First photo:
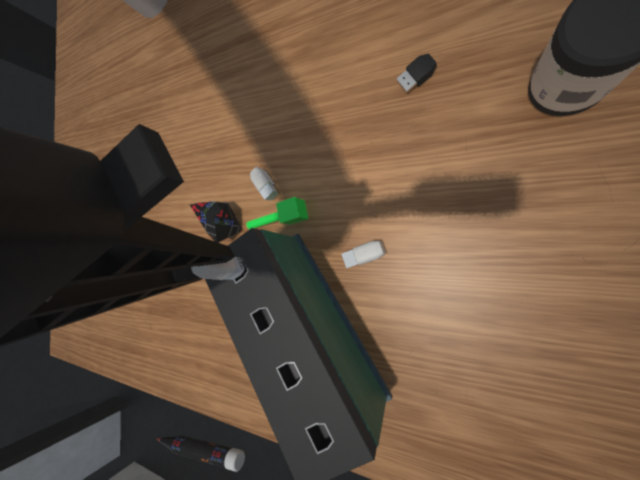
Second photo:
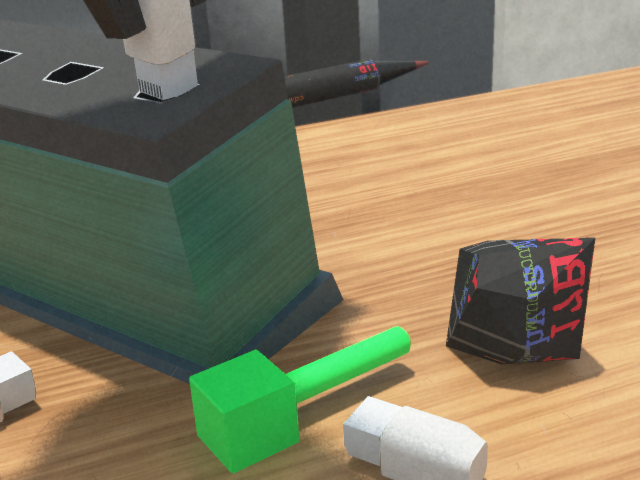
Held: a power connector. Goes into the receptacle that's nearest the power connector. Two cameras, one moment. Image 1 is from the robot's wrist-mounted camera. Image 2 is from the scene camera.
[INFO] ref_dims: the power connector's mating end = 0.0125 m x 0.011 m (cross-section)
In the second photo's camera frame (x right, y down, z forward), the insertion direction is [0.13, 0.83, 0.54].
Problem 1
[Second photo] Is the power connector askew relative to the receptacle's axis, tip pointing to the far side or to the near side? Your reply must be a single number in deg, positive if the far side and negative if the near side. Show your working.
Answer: Tip at (166, 88)
20 mm back along its center line: (155, 15)
If it were straight, that would be at (148, 15)
The difference has a component of 1.9 px to the near side
At about 1.24 px/mm, that's 1.9 / 1.24 = 1.5 mm
Its rear end leans asin(1.5 / 20) = 4° that way, so its tip points to the far side
So: +4

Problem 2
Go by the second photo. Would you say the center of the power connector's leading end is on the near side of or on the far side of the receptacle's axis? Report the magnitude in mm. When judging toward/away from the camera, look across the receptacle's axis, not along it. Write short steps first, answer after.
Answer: The second photo: tip at (166, 88), receptacle at (163, 90)
The first photo: tip at (236, 267), receptacle at (238, 269)
Let g be the gap along the axis, d the offset away from the second photo's camera, and s the offset to the right in the second photo
s ≈ 0.8 mm
In the second photo it looks 0.4 mm out along the axis: 0.93 g + 0.37 d = 0.4
In the first photo it looks -1.3 mm across the axis (down is positive): 0.98 d - 0.19 s = -1.3
Solving: g = 0.9 mm, d = -1.2 mm
So: near side, 1.2 mm

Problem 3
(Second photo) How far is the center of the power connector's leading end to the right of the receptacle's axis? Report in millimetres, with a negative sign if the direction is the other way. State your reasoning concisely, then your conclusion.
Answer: Tip at (166, 88), receptacle at (163, 90)
Gap along the axis ≈ 0.9 mm
Pushed straight in, it lands at (167, 91)
Its miss has a component of 3.2 px right
Scale that way ≈ 3.82 px/mm
Offset = 3.2 / 3.82 = 0.8 mm
So: +0.8

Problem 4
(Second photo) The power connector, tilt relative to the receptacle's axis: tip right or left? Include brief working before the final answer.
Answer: Tip at (166, 88)
20 mm back along its center line: (155, 15)
If it were straight, that would be at (148, 15)
The difference has a component of 7.0 px right
At about 4.03 px/mm, that's 7.0 / 4.03 = 1.7 mm
Its rear end leans asin(1.7 / 20) = 5° that way, so its tip points left
So: left

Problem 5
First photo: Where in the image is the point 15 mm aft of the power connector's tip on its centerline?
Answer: (220, 265)

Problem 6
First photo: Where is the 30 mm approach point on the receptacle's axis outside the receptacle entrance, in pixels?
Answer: (206, 269)

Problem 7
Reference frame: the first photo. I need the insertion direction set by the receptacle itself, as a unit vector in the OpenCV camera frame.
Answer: [0.31, 0.09, 0.94]

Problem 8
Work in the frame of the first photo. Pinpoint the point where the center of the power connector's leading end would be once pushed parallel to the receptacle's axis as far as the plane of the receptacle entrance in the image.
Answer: (237, 267)
